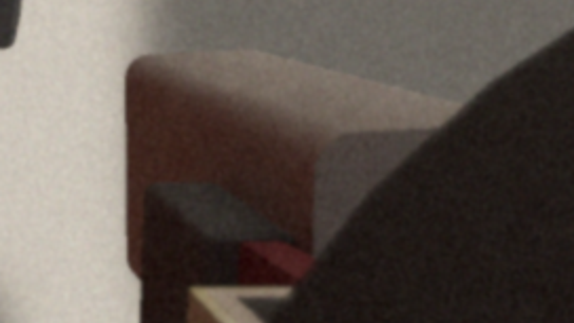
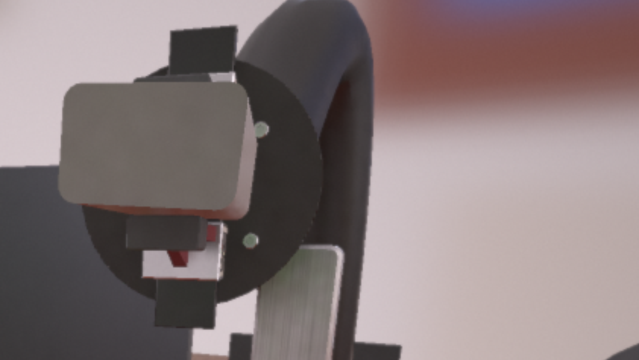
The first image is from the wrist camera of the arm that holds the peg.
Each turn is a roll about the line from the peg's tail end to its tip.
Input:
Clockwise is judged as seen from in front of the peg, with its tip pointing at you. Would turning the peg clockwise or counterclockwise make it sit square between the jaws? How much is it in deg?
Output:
2.6° counterclockwise
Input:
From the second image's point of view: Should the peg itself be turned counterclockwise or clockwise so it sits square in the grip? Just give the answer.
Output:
Counterclockwise
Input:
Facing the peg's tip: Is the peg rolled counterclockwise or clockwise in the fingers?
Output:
Clockwise
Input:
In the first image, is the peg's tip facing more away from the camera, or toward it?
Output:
Away
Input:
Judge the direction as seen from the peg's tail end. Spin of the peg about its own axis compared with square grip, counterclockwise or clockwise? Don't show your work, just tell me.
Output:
Counterclockwise
